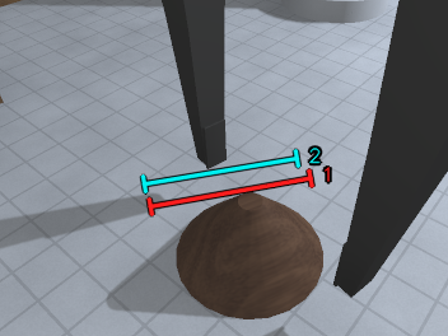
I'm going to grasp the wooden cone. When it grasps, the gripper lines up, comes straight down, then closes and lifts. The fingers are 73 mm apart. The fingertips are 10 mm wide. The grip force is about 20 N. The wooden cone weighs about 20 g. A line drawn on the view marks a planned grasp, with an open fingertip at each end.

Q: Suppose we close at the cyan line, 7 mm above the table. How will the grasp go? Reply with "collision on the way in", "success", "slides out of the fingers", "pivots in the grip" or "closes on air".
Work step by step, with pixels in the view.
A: Open fingertips: (144, 184) and (297, 158)
Way in: clear.
Between the pads: nothing. They close 13 mm to the side of it.
Answer: closes on air
